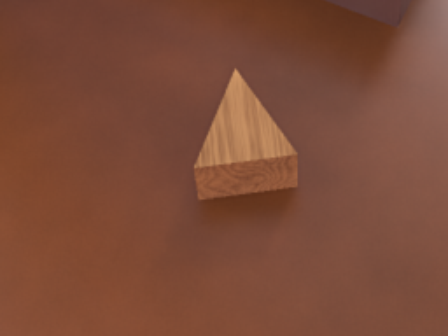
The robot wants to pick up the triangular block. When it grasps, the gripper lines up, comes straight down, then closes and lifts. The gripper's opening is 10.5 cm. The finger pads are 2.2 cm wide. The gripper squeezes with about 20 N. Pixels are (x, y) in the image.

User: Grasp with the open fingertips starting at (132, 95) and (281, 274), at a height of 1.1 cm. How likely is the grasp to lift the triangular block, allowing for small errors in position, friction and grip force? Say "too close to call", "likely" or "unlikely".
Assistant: too close to call
